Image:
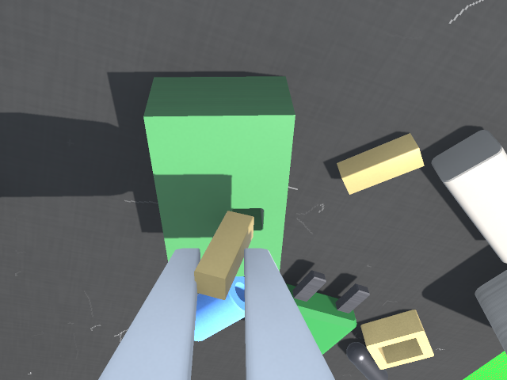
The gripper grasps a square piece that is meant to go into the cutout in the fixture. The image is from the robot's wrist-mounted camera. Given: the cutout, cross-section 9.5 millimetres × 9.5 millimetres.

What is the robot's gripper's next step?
Swing the square piece's tail end 20° right and 5° farther from the camera, pivoting on its tip. Move the square piece 2 mm right. Then slide it straight in.

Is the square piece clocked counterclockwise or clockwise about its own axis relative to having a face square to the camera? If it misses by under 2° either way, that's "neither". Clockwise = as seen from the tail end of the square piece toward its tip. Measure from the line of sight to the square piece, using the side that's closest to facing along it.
Counterclockwise
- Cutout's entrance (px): (247, 220)
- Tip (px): (240, 224)
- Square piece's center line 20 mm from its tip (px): (216, 272)
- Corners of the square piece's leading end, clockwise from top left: (227, 210), (254, 216), (253, 237), (227, 231)
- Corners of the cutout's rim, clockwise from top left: (231, 209), (263, 208), (262, 230), (232, 231)
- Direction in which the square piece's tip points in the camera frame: [0.30, -0.58, 0.76]
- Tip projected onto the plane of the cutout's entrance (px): (240, 219)
